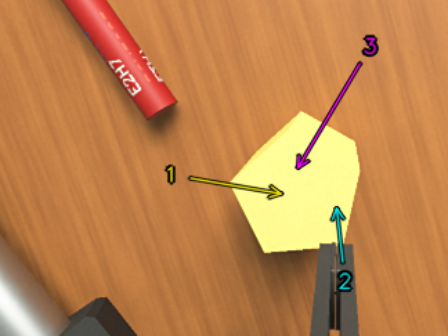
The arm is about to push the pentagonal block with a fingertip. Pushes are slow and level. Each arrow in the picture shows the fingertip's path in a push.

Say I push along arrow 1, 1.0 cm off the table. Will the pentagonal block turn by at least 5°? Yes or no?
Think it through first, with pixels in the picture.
The push goes from (190, 178) to (281, 193).
In the picture, it goes mostly right.
The center of mass is at (302, 177). Projected to the push's height, it's at (305, 168).
The push's line passes below the center of mass.
Pushing right, below the center of mass, turns it counterclockwise.
Answer: Yes
